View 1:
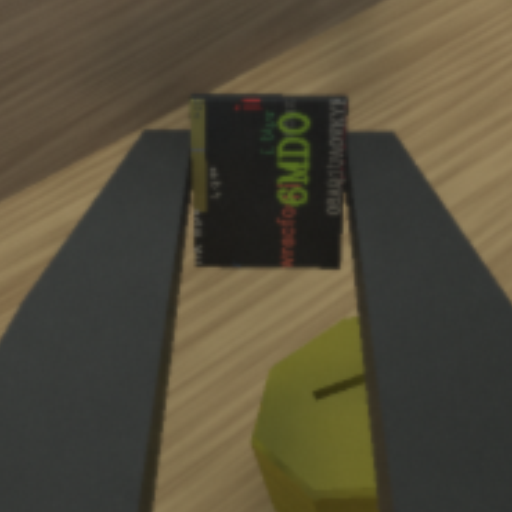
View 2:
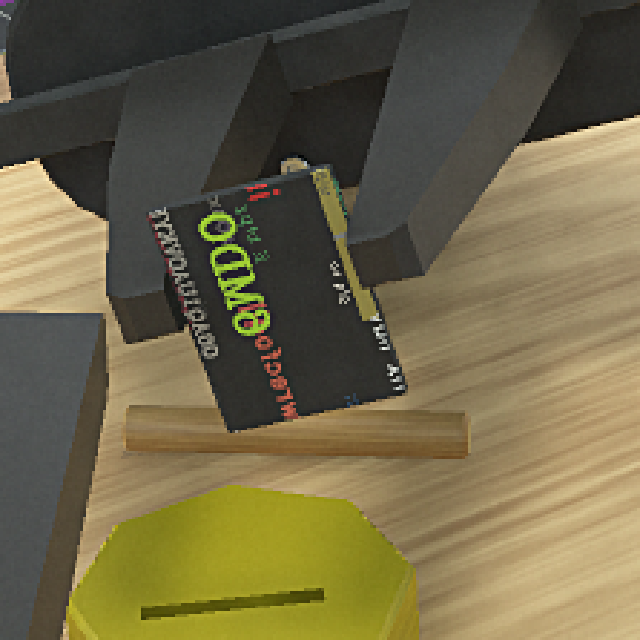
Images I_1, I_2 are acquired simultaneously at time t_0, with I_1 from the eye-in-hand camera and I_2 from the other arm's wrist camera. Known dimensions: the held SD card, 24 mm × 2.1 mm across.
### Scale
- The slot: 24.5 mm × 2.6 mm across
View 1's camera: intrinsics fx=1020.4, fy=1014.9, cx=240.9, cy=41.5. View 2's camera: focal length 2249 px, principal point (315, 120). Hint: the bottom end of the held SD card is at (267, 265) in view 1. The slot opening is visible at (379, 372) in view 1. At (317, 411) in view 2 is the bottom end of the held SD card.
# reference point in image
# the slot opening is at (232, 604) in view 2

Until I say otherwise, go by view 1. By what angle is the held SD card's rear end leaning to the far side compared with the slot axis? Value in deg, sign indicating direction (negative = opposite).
-7
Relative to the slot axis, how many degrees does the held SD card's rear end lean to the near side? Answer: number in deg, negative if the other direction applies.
7
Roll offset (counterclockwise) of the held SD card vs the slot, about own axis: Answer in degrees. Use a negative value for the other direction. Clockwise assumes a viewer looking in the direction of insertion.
-13
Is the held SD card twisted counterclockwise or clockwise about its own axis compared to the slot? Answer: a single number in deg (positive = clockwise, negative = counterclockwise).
13
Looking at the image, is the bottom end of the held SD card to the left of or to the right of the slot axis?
Left
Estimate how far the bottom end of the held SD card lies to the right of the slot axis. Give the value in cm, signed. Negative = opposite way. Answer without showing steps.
-1.3
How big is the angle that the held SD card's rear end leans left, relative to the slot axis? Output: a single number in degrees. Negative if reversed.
-15
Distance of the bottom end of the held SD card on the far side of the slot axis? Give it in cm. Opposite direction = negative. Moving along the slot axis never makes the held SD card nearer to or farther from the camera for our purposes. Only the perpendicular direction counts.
-0.2
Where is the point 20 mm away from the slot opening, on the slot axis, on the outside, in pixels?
(352, 280)
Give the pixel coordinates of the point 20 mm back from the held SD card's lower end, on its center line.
(268, 163)
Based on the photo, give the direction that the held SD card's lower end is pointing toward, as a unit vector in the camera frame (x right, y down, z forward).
[0.01, 0.90, 0.44]
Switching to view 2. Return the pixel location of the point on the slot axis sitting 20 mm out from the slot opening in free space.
(221, 479)
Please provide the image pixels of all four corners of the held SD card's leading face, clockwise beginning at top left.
(231, 426), (407, 387), (406, 395), (228, 434)
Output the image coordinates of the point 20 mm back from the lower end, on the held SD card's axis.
(268, 273)
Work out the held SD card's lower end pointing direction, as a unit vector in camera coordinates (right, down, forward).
[0.31, 0.90, 0.31]
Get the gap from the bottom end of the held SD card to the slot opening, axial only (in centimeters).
2.9 cm
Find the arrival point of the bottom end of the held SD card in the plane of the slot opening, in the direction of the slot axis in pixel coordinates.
(329, 591)
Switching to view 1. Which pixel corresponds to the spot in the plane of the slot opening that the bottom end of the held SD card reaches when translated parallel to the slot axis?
(310, 399)
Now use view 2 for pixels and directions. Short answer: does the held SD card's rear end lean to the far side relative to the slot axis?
Yes
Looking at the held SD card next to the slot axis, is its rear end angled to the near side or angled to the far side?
Far side
